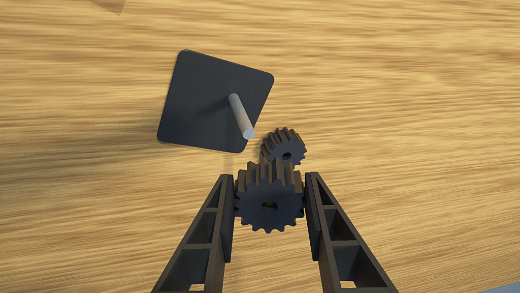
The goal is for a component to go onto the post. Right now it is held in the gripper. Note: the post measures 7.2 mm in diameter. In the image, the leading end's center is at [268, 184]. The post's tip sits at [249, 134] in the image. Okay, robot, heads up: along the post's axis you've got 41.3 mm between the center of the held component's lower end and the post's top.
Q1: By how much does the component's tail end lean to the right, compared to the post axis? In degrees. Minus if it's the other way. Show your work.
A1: Leading end at [268, 184]
10 mm back along its center line: [269, 199]
If it were straight, that would be at [275, 199]
The difference has a component of 5.3 px to the left
At about 2.23 px/mm, that's 5.3 / 2.23 = 2.4 mm
Its tail end leans asin(2.4 / 10) = 14° that way, so its leading end points to the right
Answer: -14
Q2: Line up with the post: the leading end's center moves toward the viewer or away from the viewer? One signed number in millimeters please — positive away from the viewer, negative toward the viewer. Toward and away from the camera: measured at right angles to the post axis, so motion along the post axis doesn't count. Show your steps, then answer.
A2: Leading end at [268, 184], post at [249, 134]
Gap along the axis ≈ 41.3 mm
Pushed straight on, it lands at [247, 135]
Its miss has a component of 0.5 px away from the viewer
Scale that way ≈ 1.39 px/mm
Offset = 0.5 / 1.39 = 0.4 mm
Answer: -0.4
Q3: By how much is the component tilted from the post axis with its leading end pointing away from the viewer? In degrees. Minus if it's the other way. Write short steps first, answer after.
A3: Leading end at [268, 184]
10 mm back along its center line: [269, 199]
If it were straight, that would be at [275, 199]
The difference has a component of 2.4 px toward the viewer
At about 1.46 px/mm, that's 2.4 / 1.46 = 1.6 mm
Its tail end leans asin(1.6 / 10) = 9° that way, so its leading end points away from the viewer
Answer: 9
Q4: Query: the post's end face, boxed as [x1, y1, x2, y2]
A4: [243, 129, 255, 139]
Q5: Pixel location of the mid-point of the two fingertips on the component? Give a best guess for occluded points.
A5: [269, 188]
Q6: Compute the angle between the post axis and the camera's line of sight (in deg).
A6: 38
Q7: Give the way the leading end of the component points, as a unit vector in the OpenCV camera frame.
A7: [0.00, -0.55, 0.84]
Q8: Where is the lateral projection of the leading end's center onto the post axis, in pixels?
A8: [270, 183]
